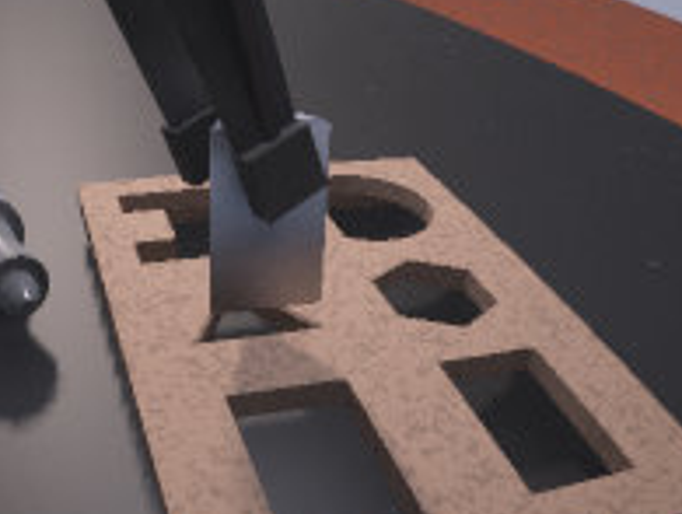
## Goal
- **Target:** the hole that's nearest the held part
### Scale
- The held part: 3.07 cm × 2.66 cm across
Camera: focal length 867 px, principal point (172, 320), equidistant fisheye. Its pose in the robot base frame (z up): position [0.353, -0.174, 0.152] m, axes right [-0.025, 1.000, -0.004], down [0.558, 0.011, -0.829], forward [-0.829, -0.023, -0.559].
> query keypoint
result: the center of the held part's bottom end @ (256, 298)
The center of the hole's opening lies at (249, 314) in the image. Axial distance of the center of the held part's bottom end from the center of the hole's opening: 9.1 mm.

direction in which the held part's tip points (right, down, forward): [0.02, 0.91, 0.42]
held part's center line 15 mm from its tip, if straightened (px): (258, 249)
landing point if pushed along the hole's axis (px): (254, 326)
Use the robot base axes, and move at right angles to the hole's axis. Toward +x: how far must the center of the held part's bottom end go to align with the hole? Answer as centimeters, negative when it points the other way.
-0.59
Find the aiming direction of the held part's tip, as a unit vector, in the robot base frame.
[0.16, 0.02, -0.99]
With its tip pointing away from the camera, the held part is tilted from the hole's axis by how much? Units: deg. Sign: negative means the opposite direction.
-9
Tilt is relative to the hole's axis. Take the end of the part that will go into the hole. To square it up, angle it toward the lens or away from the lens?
Away from the lens
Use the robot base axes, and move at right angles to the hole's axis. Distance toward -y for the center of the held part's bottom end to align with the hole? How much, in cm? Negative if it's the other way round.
0.12
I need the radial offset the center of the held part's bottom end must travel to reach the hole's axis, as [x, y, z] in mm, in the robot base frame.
[-5.9, -1.2, 0.0]
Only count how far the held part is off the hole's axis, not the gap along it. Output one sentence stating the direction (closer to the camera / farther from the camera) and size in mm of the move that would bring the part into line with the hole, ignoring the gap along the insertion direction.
Move it 5.7 mm farther from the camera.
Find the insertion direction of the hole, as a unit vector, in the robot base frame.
[0.00, 0.00, -1.00]
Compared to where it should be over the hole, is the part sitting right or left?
right
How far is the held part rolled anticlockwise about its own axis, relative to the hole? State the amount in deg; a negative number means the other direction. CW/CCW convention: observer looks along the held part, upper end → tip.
2
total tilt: 9 degrees
